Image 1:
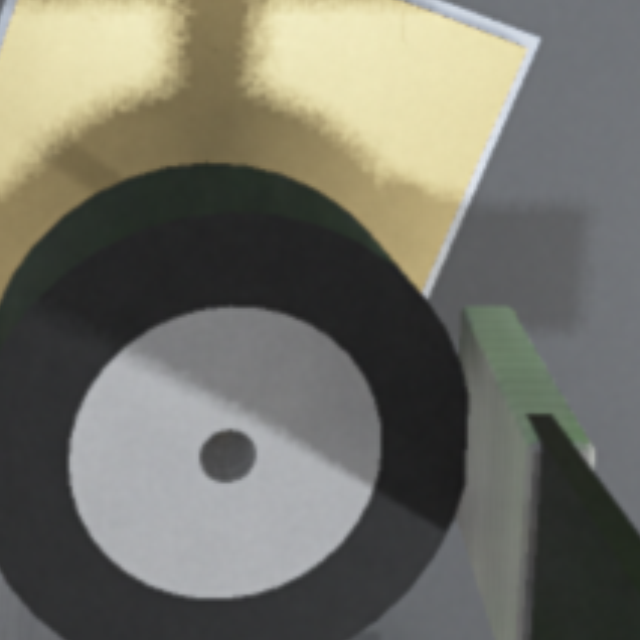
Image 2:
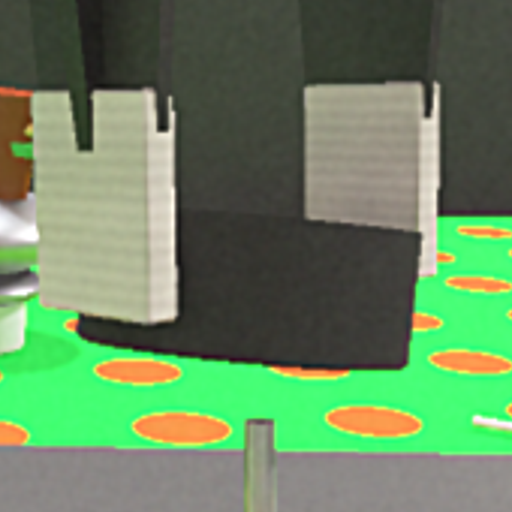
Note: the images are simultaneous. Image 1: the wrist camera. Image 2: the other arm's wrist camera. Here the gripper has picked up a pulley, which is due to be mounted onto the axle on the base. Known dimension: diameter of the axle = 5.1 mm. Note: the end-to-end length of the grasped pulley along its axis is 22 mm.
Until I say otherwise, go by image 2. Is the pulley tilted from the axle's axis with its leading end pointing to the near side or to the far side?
Near side

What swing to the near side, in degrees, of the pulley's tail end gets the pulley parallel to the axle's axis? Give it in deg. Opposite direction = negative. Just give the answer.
6

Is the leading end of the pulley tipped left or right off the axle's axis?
Left

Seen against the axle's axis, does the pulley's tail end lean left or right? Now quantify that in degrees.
5° right

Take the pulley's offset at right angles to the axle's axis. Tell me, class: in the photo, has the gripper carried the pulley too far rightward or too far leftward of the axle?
It has carried it too far leftward.

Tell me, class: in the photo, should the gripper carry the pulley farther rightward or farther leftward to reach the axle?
It should carry it farther rightward.
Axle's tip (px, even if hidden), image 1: (214, 358)
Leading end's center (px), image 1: (203, 370)
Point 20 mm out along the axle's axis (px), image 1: (214, 429)
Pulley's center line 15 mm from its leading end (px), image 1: (219, 426)
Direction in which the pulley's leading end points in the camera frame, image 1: [-0.13, -0.19, 0.97]
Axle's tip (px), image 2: (260, 420)
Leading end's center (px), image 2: (240, 352)
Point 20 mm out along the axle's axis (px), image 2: (261, 298)
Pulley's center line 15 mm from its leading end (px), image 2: (249, 260)
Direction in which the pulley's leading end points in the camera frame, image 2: [-0.09, 0.99, 0.08]
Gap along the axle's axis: 11.0 mm
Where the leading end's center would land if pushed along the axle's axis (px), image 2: (240, 418)
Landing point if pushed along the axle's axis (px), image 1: (204, 336)
